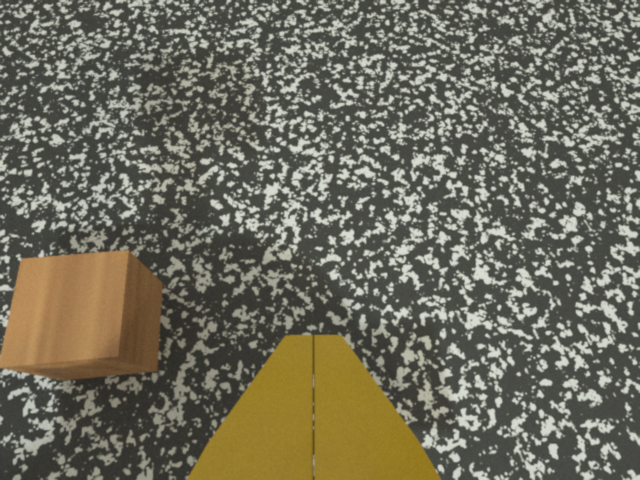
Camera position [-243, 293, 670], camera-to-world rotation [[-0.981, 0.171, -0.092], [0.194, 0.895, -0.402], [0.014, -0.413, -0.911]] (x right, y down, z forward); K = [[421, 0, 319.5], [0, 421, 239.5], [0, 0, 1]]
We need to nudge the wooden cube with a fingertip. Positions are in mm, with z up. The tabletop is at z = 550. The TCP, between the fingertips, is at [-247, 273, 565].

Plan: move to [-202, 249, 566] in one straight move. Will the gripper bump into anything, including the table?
Yes.
